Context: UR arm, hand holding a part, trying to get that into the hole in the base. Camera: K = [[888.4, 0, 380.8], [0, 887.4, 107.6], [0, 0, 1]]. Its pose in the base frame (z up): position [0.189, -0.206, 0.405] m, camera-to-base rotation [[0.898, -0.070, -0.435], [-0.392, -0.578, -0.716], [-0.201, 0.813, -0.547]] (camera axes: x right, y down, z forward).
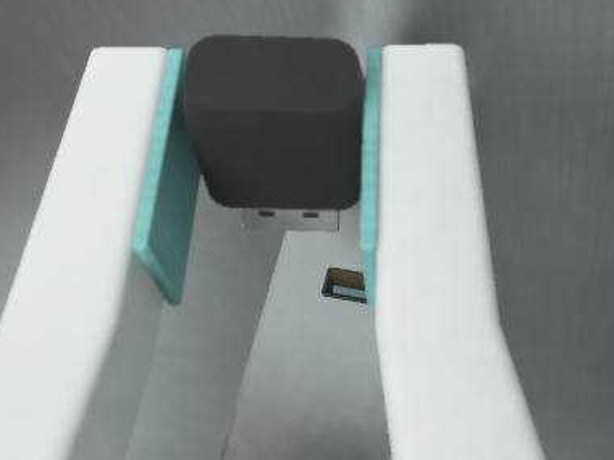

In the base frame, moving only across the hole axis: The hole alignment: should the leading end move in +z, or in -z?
-z
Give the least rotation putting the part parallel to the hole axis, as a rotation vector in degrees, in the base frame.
[-4, 2, 5]
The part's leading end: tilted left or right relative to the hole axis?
Left
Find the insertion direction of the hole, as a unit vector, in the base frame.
[-0.36, -0.93, 0.00]
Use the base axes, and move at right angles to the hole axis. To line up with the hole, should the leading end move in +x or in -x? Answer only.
+x
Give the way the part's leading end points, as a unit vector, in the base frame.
[-0.44, -0.89, -0.07]
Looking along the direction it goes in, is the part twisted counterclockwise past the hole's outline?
Yes.
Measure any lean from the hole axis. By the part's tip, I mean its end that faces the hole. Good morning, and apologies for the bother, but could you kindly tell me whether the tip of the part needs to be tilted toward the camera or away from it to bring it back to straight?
Toward
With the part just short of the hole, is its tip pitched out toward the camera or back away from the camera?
Back away from the camera
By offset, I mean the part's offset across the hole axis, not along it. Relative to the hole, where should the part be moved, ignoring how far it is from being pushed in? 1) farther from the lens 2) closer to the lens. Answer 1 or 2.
1
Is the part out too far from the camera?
No
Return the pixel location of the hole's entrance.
(360, 287)
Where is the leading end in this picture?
(292, 215)
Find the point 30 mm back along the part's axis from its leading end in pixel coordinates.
(275, 97)
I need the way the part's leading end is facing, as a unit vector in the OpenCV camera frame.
[-0.03, 0.49, 0.87]
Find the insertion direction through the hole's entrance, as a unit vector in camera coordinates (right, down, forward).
[0.04, 0.56, 0.83]
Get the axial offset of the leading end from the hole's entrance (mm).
50 mm
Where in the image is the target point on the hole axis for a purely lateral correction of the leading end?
(338, 139)
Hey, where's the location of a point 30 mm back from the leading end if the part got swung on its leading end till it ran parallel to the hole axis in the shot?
(256, 74)
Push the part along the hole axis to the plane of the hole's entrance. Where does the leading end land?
(327, 348)
